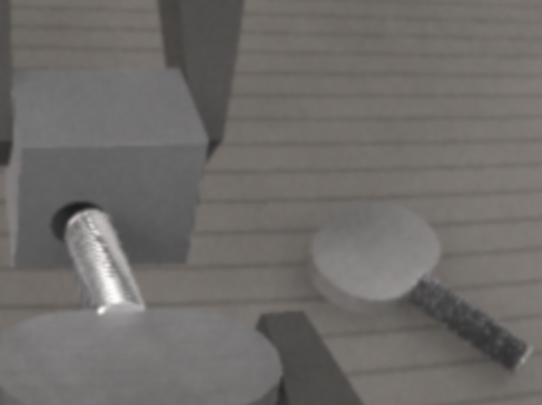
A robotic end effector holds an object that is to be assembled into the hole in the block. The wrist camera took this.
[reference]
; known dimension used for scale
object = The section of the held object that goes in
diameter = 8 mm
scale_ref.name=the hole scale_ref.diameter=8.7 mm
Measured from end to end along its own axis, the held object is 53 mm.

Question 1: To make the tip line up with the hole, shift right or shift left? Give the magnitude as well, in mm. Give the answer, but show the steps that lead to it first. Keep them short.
Tip at (90, 232), hole at (78, 223)
Gap along the axis ≈ 1.6 mm
Pushed straight in, it lands at (89, 226)
Its miss has a component of 9.7 px right
Scale that way ≈ 6.45 px/mm
Offset = 9.7 / 6.45 = 1.5 mm
=> Left, 1.5 mm

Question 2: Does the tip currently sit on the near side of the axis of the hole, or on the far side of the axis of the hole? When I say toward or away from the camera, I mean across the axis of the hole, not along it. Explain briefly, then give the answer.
Tip at (90, 232), hole at (78, 223)
Gap along the axis ≈ 1.6 mm
Pushed straight in, it lands at (89, 226)
Its miss has a component of 4.8 px to the far side
Scale that way ≈ 4.9 px/mm
Offset = 4.8 / 4.9 = 1.0 mm
=> Far side

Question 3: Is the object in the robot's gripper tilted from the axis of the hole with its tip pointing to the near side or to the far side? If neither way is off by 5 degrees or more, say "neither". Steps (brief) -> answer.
Tip at (90, 232)
30 mm back along its center line: (120, 329)
If it were straight, that would be at (117, 375)
The difference has a component of 39.3 px to the near side
At about 5.13 px/mm, that's 39.3 / 5.13 = 7.7 mm
Its rear end leans asin(7.7 / 30) = 15° that way, so its tip points to the far side
=> Far side

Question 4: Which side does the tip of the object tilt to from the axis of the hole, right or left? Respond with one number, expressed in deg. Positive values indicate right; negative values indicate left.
-3
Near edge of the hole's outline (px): (74, 201)
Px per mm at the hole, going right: 6.5
